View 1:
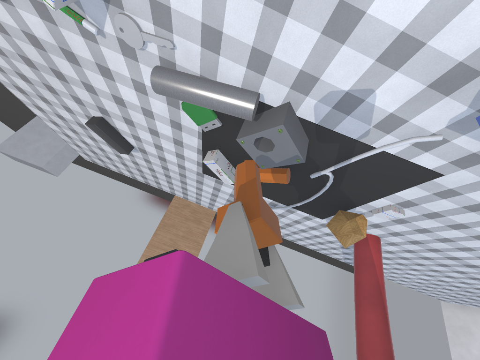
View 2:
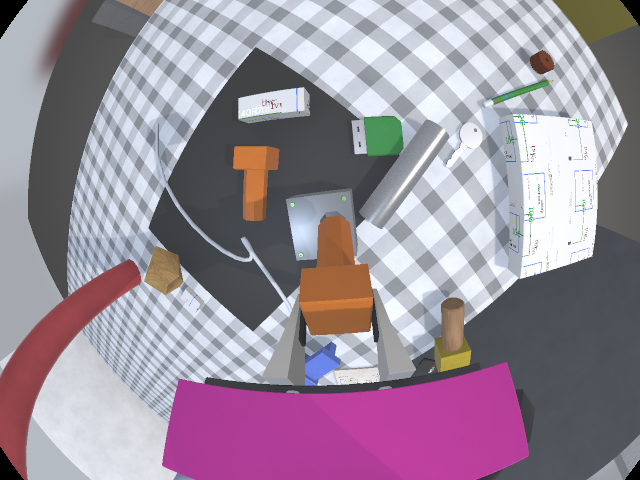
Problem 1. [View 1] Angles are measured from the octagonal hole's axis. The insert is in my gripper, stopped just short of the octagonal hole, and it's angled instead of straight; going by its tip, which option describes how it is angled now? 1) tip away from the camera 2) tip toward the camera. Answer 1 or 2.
1

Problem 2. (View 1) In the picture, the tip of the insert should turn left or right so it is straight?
right

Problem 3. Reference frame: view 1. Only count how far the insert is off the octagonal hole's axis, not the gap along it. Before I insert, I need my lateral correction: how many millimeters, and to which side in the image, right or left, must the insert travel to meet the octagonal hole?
7.8 mm, right

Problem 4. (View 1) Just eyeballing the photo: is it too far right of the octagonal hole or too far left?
It's too far left.
